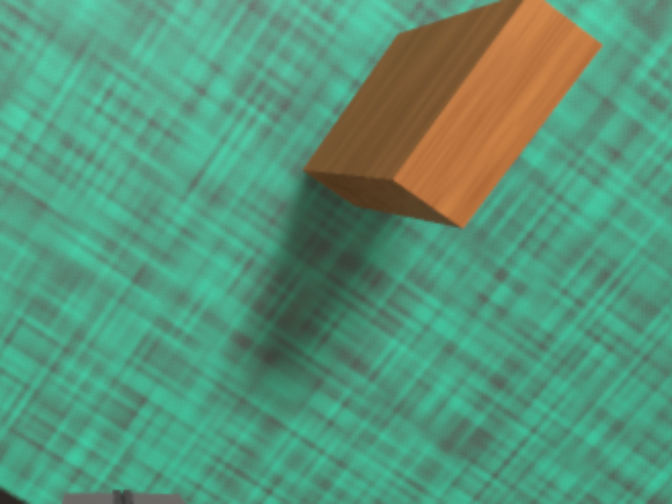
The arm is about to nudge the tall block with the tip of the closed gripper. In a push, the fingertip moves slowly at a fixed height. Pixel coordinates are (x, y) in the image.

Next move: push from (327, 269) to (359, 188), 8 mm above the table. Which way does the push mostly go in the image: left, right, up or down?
up

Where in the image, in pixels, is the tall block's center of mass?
(426, 118)

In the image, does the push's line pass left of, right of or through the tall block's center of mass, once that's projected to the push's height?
Through it

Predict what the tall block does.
It slides along with almost no turn.
